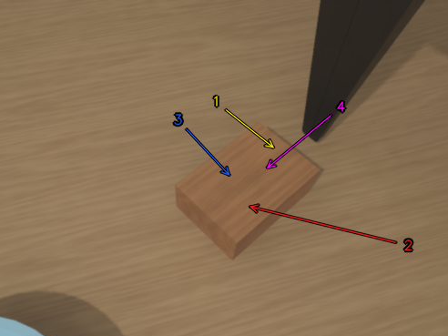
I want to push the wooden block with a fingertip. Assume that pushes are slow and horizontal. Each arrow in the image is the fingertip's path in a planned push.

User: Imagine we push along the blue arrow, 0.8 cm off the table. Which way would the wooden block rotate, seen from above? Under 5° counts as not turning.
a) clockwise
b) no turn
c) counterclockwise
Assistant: b
